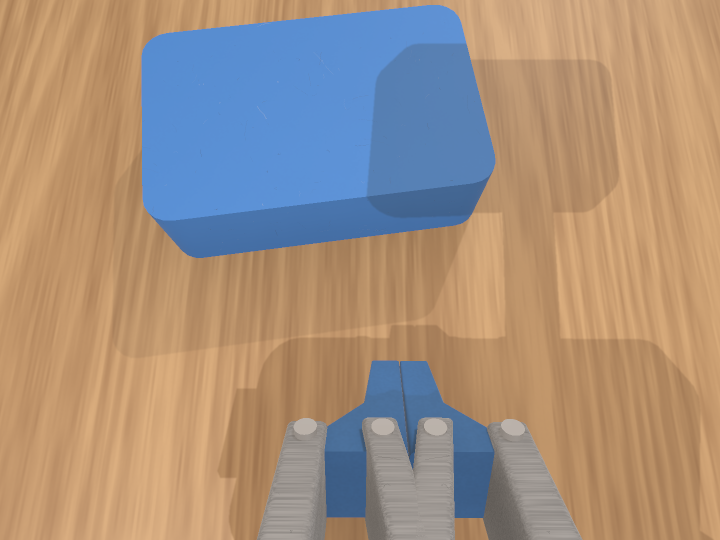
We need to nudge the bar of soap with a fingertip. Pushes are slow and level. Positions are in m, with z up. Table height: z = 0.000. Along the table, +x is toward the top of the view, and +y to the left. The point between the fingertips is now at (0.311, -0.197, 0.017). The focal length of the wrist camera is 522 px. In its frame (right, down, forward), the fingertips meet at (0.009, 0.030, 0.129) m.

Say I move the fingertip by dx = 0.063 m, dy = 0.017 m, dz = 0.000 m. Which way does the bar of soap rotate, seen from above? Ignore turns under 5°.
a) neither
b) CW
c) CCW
a

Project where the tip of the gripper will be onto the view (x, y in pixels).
(333, 166)

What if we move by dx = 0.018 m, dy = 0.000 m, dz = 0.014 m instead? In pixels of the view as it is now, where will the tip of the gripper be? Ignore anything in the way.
(400, 305)
